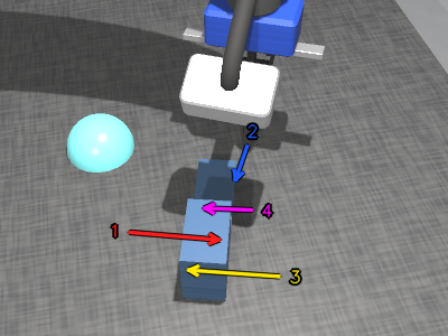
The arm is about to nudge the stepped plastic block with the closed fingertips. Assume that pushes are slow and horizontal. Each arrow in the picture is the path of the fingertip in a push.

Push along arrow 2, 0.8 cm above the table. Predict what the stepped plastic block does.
It slides along with almost no turn.
